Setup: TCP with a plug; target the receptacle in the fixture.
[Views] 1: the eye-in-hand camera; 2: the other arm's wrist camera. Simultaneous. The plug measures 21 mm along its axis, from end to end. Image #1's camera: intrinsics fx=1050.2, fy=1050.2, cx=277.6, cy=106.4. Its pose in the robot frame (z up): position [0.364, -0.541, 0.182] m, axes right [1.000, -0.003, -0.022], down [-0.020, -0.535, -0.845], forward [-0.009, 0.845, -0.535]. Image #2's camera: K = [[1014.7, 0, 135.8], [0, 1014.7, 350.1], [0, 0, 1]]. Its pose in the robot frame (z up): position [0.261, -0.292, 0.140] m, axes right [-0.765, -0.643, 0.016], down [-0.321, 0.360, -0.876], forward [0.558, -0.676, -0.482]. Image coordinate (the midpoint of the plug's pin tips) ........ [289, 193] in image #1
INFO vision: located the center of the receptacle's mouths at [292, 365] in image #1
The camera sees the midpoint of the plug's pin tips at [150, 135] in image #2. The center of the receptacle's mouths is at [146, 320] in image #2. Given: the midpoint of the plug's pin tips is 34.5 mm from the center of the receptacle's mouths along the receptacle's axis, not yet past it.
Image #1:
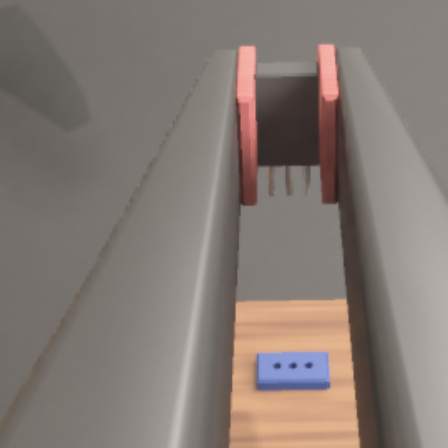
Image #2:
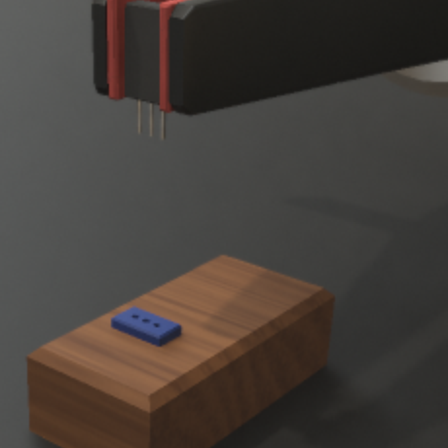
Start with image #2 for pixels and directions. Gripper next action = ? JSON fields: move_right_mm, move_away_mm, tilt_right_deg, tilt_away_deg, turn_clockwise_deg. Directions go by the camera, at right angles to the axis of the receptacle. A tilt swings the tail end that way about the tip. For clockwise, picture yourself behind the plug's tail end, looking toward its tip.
{"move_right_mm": 0.0, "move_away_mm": 0.0, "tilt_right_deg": 0, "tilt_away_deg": 0, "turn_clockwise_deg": 0}
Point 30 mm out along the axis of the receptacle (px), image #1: [289, 218]
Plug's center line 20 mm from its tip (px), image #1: [286, 74]
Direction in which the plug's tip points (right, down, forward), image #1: [0.02, 0.84, 0.53]
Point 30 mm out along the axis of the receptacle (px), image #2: [150, 161]
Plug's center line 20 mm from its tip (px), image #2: [153, 10]
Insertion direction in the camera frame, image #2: [-0.02, 0.88, 0.48]
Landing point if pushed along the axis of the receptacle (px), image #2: [146, 320]
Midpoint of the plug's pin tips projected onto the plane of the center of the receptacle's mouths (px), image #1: [292, 365]
